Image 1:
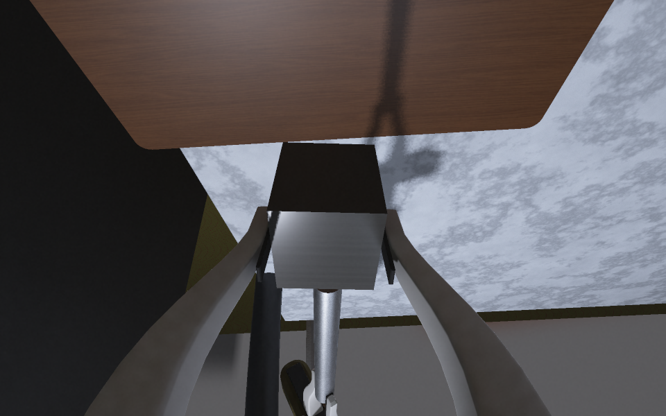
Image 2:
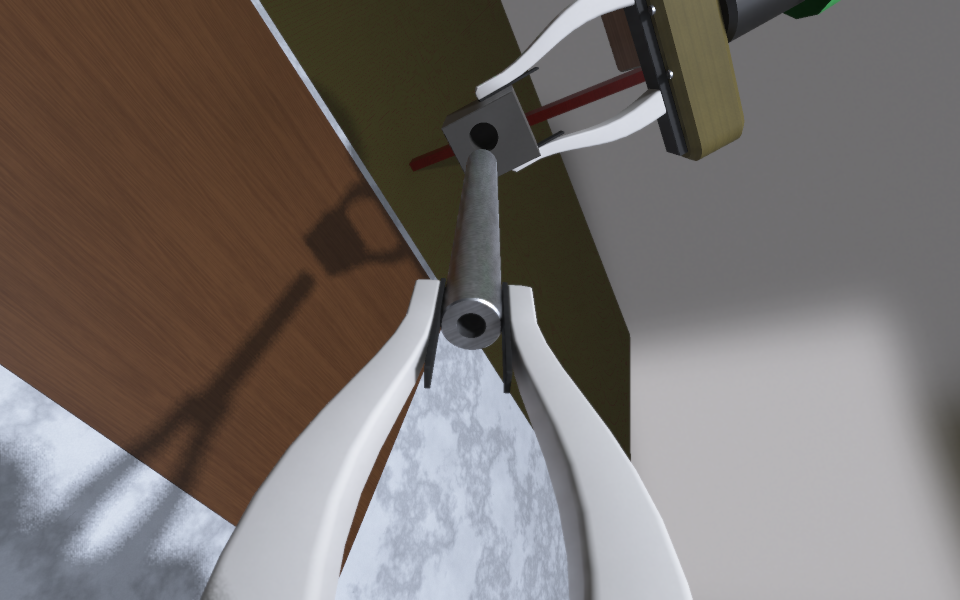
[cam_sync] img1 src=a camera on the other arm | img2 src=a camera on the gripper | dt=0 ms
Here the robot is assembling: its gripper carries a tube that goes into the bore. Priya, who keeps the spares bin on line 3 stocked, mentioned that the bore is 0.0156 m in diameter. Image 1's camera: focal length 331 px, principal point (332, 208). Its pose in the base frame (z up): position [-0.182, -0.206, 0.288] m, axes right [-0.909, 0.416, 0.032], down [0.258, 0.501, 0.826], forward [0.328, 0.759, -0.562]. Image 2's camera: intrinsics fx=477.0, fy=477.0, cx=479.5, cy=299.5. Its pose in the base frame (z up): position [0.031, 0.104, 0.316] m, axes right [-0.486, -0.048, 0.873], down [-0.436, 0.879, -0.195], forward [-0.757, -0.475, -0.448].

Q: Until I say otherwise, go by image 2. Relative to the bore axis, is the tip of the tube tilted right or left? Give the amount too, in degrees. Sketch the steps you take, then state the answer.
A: Tip at (481, 164)
50 mm back along its center line: (479, 198)
If it were straight, that would be at (479, 198)
The difference has a component of 0.0 px right
At about 2.52 px/mm, that's 0.0 / 2.52 = 0.0 mm
Its tail end leans asin(0.0 / 50) = 0° that way
Final answer: 0 degrees
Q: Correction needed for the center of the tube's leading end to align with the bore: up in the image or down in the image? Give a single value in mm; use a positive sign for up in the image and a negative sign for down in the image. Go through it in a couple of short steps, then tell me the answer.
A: Tip at (481, 164), bore at (483, 137)
Gap along the axis ≈ 29.6 mm
Pushed straight in, it lands at (482, 149)
Its miss has a component of 12.1 px down in the image
Scale that way ≈ 1.91 px/mm
Offset = 12.1 / 1.91 = 6.3 mm
Final answer: 6.3
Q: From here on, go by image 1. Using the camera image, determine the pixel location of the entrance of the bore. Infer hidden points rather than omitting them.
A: (316, 243)
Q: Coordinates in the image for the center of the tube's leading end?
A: (328, 280)
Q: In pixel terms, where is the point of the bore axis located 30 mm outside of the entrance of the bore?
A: (316, 286)
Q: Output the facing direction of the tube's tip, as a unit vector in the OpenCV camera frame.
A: [0.03, -0.76, -0.65]
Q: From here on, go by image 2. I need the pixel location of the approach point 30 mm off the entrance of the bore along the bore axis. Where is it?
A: (482, 151)
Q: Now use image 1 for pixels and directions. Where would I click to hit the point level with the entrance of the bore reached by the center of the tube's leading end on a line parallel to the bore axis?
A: (329, 238)
